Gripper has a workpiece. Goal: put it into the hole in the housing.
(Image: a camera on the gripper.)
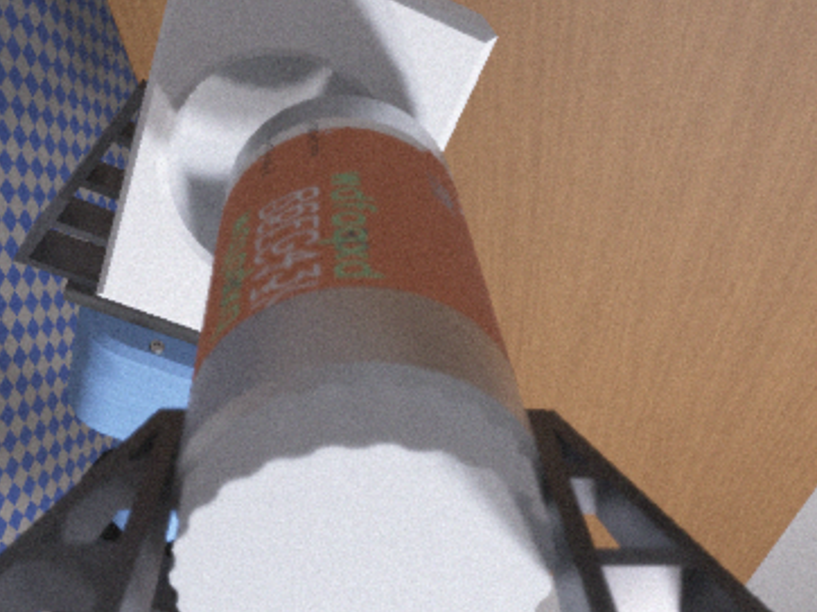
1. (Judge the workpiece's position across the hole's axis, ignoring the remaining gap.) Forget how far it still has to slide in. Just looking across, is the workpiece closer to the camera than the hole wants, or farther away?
farther away

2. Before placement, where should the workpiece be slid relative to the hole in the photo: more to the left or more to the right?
It should be slid more to the left.

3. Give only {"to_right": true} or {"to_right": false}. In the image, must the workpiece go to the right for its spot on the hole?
{"to_right": false}

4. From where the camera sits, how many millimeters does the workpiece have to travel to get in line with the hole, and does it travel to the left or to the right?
15.7 mm, to the left

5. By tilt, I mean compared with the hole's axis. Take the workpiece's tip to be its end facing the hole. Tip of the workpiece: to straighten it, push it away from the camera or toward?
Away

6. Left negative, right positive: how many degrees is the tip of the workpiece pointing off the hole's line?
-3°

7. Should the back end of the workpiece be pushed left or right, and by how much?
Left, 3°
